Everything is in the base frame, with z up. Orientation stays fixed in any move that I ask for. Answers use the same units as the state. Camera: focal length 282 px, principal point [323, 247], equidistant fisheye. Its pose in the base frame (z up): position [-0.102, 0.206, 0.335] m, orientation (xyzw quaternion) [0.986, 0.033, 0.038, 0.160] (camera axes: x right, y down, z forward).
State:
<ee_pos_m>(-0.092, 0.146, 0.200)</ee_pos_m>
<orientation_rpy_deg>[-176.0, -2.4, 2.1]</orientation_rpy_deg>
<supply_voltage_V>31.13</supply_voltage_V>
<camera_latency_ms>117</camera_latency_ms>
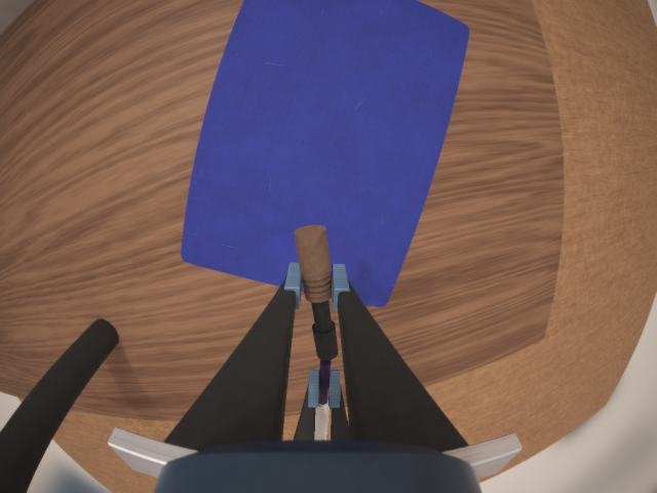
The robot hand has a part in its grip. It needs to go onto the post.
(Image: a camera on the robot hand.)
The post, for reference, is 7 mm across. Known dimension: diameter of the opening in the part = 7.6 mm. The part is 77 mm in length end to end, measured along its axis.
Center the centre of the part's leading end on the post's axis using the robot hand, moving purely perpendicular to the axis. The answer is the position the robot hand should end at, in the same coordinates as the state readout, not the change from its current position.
(-0.092, 0.146, 0.196)
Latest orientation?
[-176.0, -2.4, 2.1]
